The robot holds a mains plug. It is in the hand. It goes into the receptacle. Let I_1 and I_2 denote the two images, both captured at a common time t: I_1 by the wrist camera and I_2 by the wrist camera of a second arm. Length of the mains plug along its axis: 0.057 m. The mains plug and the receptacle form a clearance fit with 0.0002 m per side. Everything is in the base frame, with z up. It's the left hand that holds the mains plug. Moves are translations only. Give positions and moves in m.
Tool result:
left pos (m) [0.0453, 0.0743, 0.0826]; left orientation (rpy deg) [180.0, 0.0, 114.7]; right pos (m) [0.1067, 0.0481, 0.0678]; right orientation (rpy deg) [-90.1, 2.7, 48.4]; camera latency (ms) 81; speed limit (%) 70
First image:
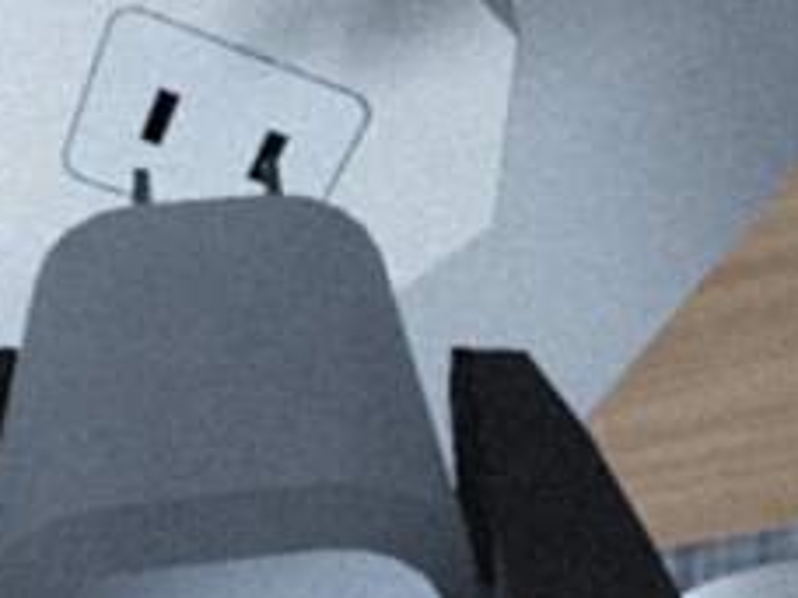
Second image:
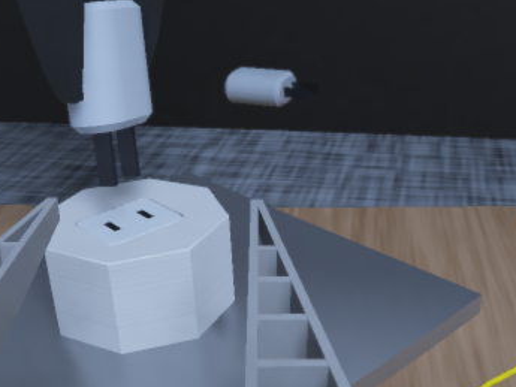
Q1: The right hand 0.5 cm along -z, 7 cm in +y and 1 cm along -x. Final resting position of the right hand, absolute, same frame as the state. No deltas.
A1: [0.0967, 0.1181, 0.0628]
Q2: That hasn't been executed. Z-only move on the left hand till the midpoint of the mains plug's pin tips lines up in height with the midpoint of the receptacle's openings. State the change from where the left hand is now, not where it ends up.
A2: [0.0000, 0.0000, -0.0129]
